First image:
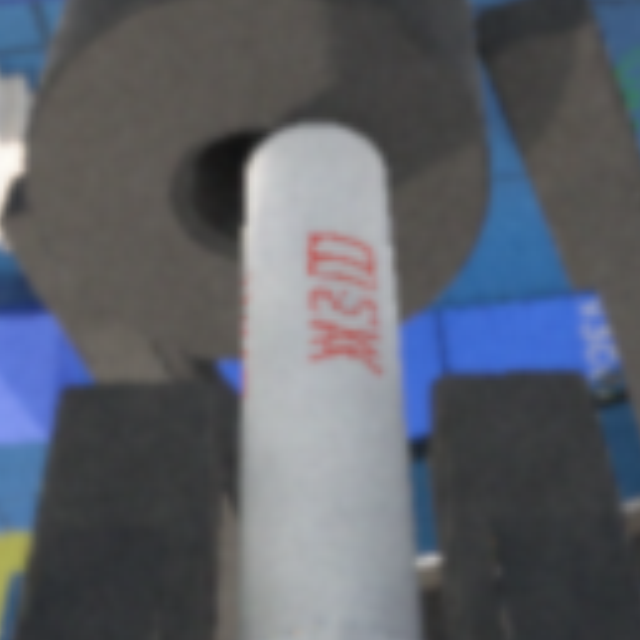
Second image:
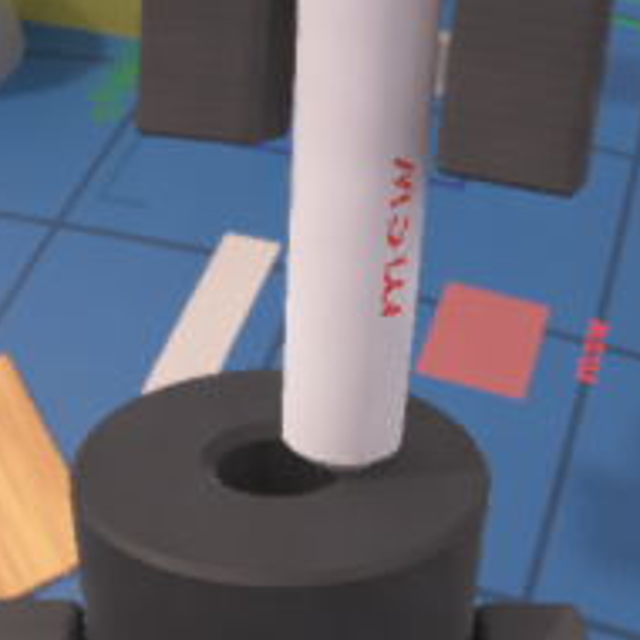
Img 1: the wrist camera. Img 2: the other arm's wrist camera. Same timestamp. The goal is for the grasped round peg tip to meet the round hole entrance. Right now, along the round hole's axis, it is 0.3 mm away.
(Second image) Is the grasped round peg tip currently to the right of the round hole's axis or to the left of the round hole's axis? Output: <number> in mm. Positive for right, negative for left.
5.8

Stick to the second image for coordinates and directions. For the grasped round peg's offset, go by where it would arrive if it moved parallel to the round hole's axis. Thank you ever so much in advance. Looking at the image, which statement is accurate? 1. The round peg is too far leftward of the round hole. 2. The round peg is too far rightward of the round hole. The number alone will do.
2

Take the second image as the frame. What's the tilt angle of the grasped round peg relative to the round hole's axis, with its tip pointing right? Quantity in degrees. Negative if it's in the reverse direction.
-1

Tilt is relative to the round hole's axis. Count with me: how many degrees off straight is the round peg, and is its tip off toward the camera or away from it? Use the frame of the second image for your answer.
2 degrees, away from the camera.

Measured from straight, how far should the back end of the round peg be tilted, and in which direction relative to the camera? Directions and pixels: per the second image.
2°, away from the camera

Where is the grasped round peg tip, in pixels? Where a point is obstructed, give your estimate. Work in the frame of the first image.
(316, 167)

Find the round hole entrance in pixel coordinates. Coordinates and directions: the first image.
(254, 196)

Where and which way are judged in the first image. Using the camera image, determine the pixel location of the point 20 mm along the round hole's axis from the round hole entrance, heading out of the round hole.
(241, 357)

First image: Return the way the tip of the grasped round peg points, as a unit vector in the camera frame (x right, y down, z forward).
[-0.01, -0.68, 0.73]

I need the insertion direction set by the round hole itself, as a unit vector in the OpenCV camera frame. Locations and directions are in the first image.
[0.02, -0.66, 0.75]

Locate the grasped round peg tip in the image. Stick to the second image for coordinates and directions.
(340, 449)

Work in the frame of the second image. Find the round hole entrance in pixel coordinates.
(276, 456)

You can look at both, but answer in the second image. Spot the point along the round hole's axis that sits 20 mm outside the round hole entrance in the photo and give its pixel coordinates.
(278, 244)

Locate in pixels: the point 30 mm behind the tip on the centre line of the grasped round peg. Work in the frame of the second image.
(362, 125)

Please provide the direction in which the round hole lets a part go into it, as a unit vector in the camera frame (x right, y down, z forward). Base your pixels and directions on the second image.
[-0.02, 0.80, 0.60]

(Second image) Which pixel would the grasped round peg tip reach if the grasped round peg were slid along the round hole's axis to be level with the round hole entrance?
(340, 452)

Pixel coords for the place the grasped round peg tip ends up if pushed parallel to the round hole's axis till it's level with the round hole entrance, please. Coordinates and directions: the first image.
(316, 165)

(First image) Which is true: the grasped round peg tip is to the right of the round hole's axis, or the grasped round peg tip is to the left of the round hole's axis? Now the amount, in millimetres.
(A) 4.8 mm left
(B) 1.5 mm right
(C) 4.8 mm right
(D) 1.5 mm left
C

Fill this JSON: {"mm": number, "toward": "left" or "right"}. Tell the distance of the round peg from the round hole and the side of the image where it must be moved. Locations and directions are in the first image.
{"mm": 4.8, "toward": "left"}
